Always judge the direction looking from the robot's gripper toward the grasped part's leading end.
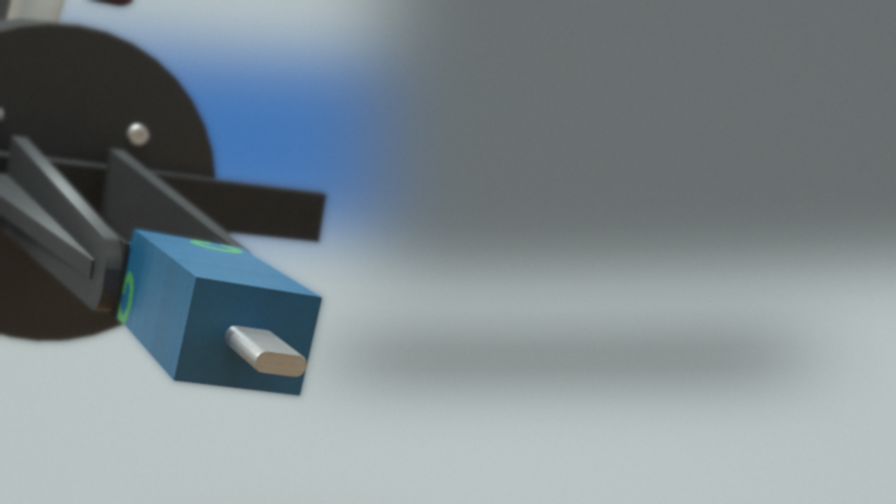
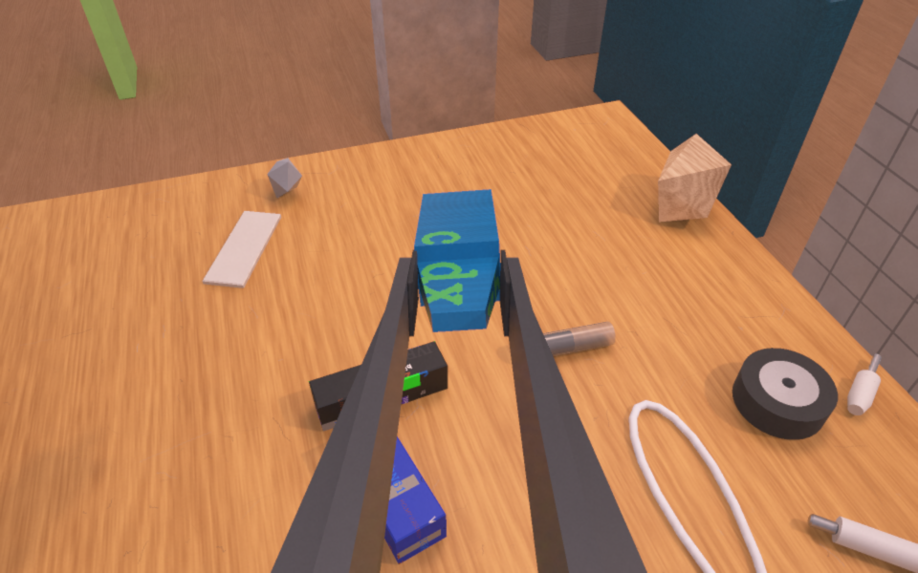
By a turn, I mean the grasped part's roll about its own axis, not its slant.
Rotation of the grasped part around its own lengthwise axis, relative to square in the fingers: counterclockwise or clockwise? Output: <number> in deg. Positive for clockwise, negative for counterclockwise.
-4
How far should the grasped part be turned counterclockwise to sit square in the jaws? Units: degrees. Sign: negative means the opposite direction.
-4
